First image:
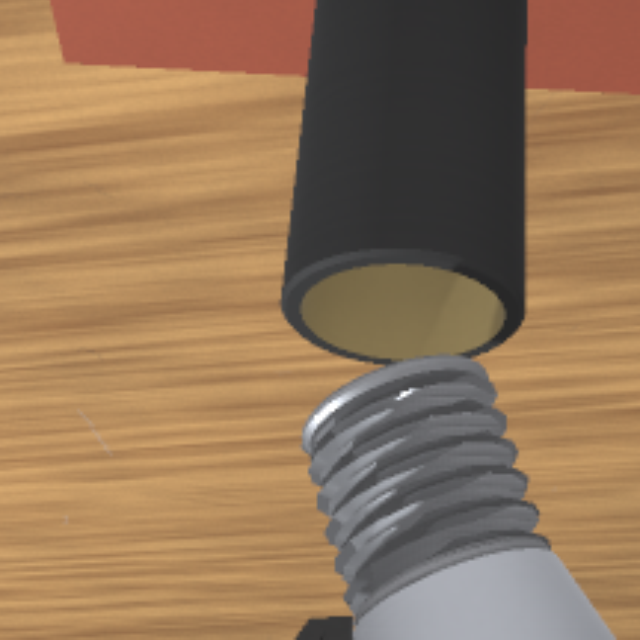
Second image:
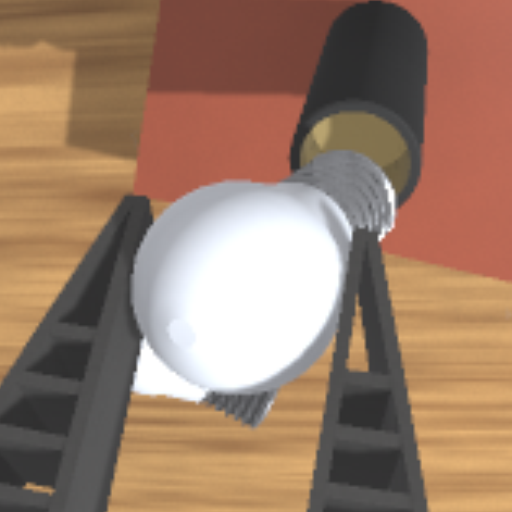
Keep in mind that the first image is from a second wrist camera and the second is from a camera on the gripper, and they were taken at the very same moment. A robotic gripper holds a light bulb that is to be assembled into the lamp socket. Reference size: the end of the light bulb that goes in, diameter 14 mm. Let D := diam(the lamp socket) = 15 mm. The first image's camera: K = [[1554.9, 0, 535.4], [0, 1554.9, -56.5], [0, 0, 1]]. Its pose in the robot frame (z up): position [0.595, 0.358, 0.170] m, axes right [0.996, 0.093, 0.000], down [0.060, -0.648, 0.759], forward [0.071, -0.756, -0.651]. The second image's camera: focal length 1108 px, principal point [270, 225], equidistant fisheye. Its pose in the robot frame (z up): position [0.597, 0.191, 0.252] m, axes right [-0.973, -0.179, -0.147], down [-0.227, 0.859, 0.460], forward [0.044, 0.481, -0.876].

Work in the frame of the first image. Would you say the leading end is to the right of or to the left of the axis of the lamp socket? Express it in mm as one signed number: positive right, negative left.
-0.2

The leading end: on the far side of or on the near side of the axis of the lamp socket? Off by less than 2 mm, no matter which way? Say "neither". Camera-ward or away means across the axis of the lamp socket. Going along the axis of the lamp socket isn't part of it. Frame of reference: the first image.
neither
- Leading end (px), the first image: [394, 402]
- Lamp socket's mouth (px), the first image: [403, 314]
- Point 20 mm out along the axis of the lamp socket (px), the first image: [386, 595]
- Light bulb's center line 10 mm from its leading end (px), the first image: [438, 540]
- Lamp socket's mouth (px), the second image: [355, 163]
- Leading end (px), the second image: [349, 198]
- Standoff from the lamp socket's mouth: 7.5 mm
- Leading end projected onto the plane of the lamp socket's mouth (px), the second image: [354, 173]
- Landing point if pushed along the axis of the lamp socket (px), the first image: [400, 304]
